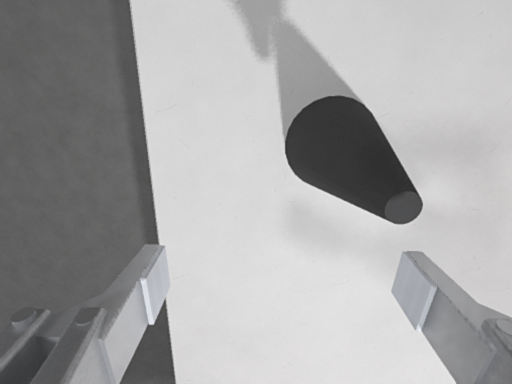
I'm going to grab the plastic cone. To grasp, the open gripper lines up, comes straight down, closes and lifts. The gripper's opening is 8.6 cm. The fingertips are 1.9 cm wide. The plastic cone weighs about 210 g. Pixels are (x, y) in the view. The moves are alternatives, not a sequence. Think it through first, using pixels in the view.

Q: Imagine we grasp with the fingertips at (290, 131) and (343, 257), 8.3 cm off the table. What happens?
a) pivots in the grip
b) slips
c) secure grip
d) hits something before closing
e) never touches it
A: Way in: clear.
Between the pads: nothing. They close 0.3 cm to the side of it.
Answer: e

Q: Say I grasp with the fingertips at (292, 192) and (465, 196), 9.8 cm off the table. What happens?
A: Way in: clear.
The fingers overlap it by 2.2 cm from their tips.
Width at the pads: 2.6 cm
Once gripped, the pads press on it about 15° from head-on.
Weight: about 210 g
Center of mass: (344, 156), 0.3 cm horizontally from the middle of where it's gripped
The pads can hold that.
Answer: It's held firmly, and lifts cleanly.

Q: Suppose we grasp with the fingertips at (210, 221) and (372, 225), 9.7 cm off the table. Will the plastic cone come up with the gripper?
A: Way in: a finger hits the plastic cone at (380, 214).
Answer: No.

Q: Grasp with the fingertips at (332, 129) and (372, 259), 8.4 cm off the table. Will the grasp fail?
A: Way in: clear.
The fingers overlap it by 3.6 cm from their tips.
Width at the pads: 3.2 cm
Once gripped, the pads press on it about 15° from head-on.
Weight: about 210 g
Center of mass: (344, 156), 0.9 cm horizontally from the middle of where it's gripped
The pads can hold that.
Answer: No.

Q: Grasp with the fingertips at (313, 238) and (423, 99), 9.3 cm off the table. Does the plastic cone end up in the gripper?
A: Way in: clear.
The fingers overlap it by 2.7 cm from their tips.
Width at the pads: 2.8 cm
Once gripped, the pads press on it about 15° from head-on.
Weight: about 210 g
Center of mass: (344, 156), 0.7 cm horizontally from the middle of where it's gripped
The pads can hold that.
Answer: Yes

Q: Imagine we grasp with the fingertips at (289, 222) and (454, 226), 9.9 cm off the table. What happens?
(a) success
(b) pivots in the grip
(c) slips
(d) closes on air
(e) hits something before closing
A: Way in: clear.
The fingers overlap it by 1.2 cm from their tips.
They meet a corner or a slope.
That's too steep for friction to hold.
Answer: c

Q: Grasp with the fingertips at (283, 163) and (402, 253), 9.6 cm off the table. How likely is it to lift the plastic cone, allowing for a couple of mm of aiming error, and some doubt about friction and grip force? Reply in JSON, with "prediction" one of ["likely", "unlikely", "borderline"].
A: Way in: clear.
The fingers overlap it by 1.3 cm from their tips.
They meet a corner or a slope.
That's too steep for friction to hold.
Answer: {"prediction": "unlikely"}

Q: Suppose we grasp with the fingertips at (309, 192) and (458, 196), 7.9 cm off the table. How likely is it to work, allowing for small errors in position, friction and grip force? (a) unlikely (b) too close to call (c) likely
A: Way in: clear.
The fingers overlap it by 4.0 cm from their tips.
Width at the pads: 3.5 cm
Once gripped, the pads press on it about 15° from head-on.
Weight: about 210 g
Center of mass: (344, 156), 0.9 cm horizontally from the middle of where it's gripped
The pads can hold that.
Answer: c
